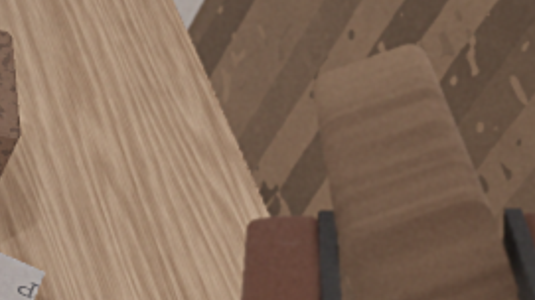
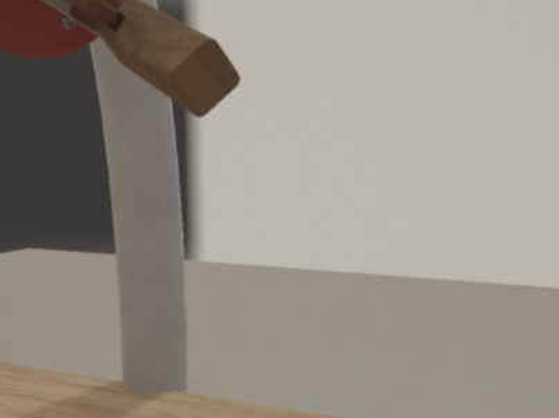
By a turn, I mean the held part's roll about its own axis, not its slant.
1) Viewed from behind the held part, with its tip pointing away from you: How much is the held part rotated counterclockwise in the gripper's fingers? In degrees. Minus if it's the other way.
19
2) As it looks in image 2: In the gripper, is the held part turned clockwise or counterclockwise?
clockwise
